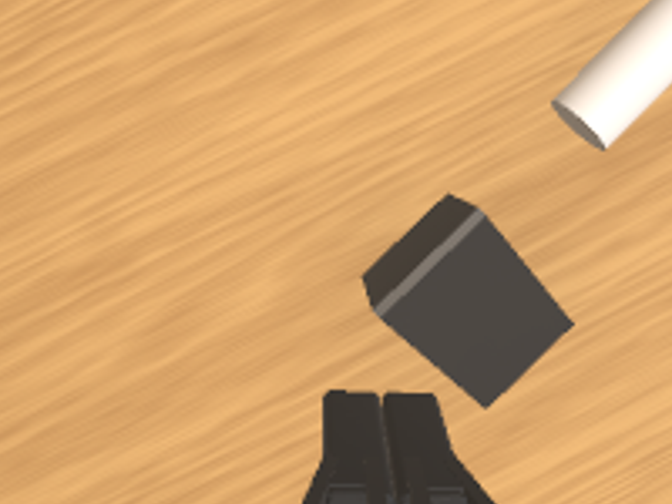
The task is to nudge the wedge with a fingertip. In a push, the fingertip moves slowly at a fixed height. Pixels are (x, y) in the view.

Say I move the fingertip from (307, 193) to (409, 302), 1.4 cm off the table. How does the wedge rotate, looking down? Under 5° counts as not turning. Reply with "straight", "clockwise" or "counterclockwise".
counterclockwise
